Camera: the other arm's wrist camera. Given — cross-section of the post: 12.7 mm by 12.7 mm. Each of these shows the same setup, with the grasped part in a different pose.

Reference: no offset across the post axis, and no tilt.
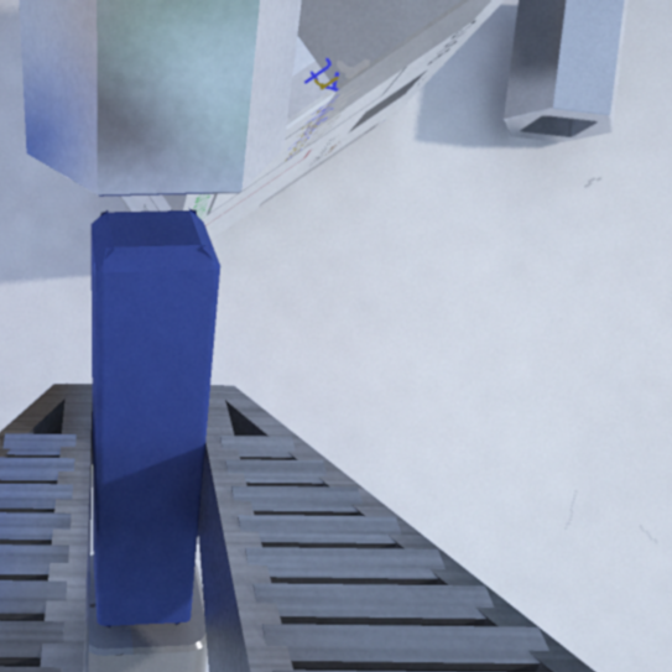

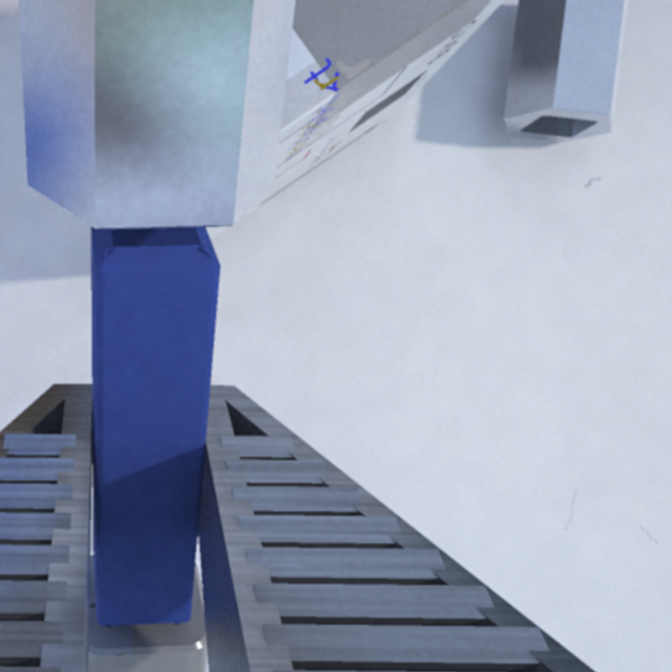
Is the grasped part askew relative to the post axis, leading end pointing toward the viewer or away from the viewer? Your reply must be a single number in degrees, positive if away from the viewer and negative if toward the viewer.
0
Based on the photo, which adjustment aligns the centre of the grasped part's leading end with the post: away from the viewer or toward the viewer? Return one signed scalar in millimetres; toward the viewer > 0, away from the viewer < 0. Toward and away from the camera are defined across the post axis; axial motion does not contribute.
+1.7
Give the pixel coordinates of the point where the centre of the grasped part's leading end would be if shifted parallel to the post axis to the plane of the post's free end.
(150, 221)

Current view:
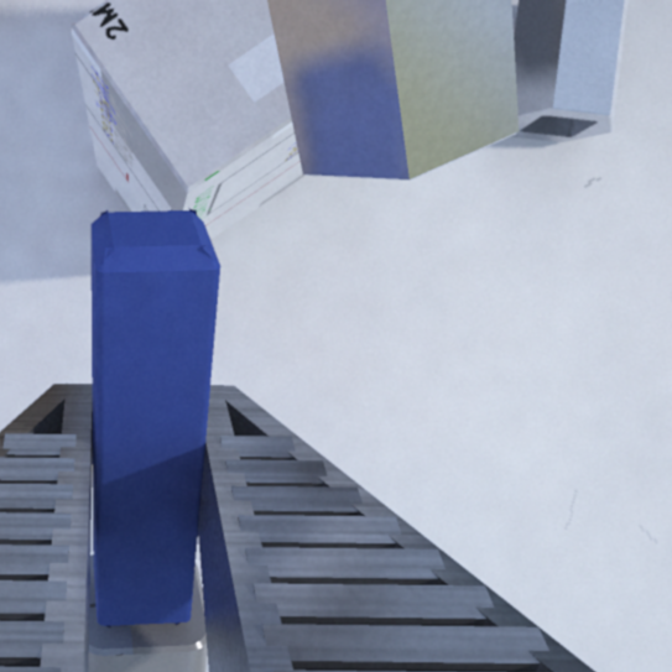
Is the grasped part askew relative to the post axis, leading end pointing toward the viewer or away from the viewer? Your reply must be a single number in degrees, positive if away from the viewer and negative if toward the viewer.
+5
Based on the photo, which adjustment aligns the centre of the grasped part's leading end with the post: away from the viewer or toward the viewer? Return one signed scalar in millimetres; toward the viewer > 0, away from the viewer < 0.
+20.4
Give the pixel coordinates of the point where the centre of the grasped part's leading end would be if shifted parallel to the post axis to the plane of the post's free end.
(394, 178)

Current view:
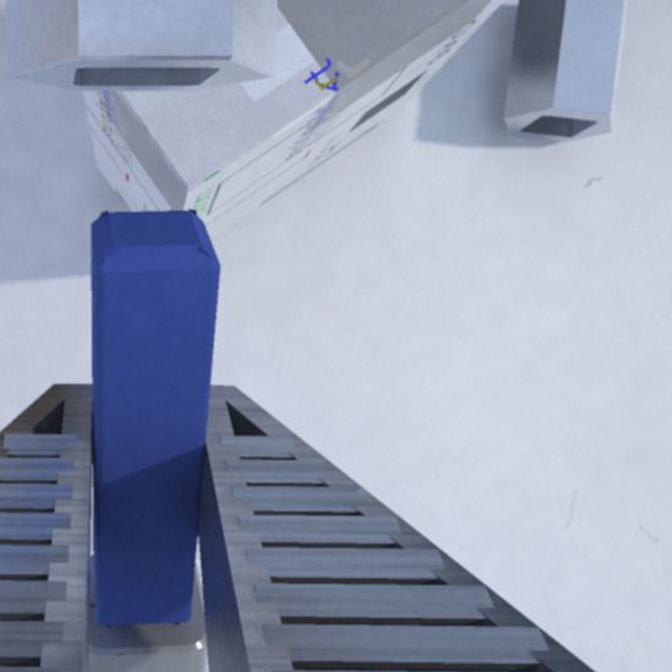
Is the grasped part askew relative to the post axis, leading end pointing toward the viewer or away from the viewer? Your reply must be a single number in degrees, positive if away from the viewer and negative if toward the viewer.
-22
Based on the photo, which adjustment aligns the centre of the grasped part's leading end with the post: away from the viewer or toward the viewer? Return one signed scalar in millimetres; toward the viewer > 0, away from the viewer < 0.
+0.9
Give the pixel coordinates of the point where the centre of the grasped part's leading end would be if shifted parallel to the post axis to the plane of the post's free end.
(138, 224)

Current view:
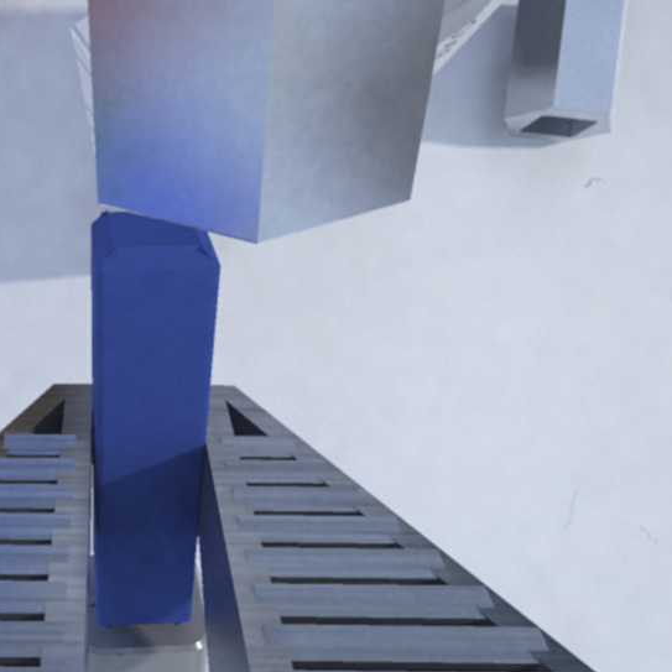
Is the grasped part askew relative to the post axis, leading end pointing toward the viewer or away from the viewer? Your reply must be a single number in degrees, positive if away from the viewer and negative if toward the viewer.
+2
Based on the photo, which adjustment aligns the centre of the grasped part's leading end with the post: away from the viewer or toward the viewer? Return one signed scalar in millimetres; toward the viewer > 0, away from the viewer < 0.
-17.3
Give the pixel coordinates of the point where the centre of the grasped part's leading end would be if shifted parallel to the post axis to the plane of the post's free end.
(232, 313)

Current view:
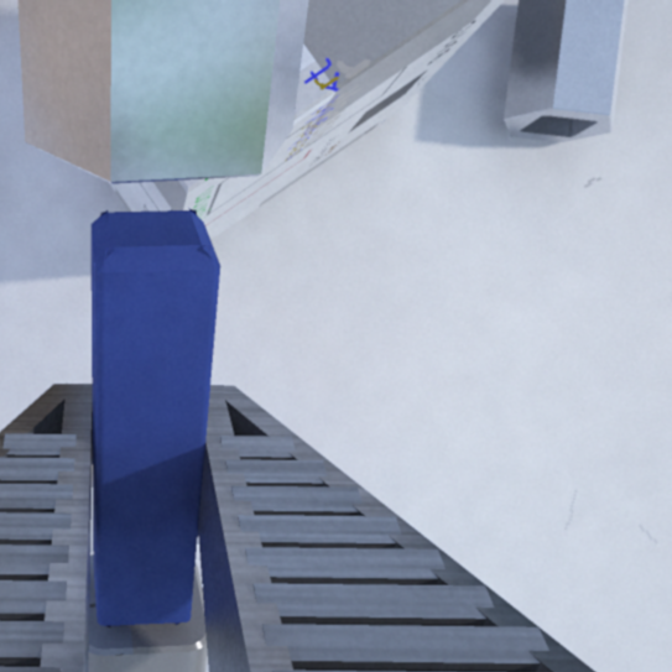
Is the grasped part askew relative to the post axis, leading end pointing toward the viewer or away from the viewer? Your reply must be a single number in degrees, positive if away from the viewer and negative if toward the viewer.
0
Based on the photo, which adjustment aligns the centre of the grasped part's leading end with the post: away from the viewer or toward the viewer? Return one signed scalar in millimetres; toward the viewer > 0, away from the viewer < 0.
-3.3
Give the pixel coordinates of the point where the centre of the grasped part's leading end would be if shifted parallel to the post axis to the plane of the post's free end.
(157, 241)

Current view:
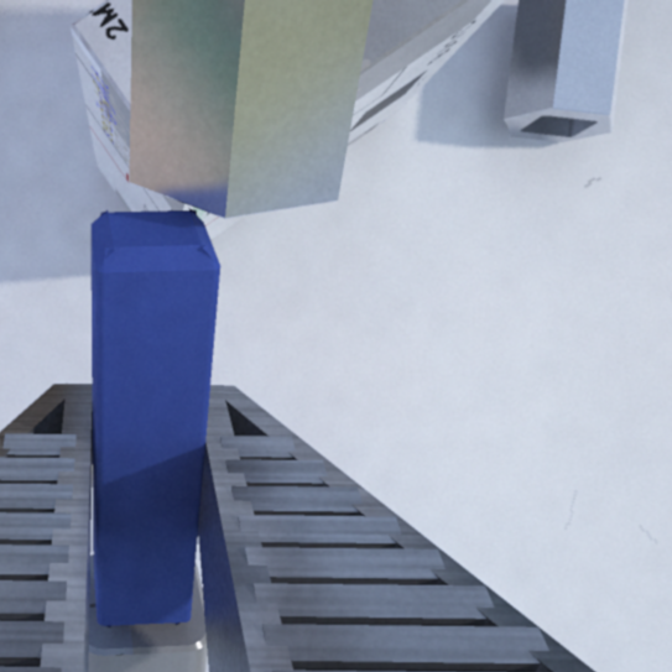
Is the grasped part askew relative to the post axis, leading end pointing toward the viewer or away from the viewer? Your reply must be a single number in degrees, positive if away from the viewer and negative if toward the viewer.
+4
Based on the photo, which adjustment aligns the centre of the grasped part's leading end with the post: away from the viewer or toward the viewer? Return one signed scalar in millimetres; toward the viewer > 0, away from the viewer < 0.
+11.5
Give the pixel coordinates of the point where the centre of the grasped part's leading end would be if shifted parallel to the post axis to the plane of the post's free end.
(234, 190)

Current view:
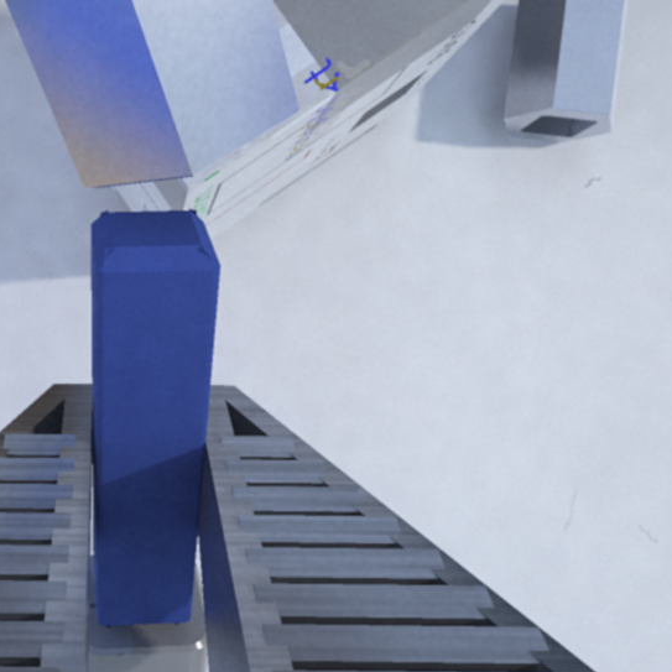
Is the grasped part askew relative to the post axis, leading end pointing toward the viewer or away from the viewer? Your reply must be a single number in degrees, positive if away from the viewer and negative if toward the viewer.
+2
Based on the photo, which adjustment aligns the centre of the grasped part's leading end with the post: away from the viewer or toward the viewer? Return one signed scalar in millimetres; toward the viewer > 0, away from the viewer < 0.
+6.2
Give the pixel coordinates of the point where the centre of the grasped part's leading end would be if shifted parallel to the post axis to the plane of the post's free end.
(182, 205)
